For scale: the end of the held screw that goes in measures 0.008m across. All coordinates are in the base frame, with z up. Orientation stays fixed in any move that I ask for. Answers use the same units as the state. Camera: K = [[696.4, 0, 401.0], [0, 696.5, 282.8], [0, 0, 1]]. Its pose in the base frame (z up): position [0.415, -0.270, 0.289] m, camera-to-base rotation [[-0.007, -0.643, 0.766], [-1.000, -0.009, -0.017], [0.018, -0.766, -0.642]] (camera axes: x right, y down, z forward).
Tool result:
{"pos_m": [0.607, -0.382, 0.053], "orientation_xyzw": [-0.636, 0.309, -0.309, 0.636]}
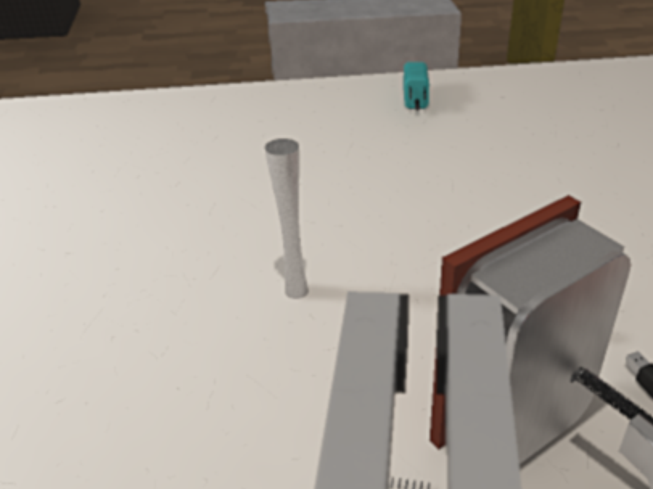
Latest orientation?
[-0.636, 0.309, -0.309, 0.636]
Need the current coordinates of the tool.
[0.607, -0.382, 0.053]
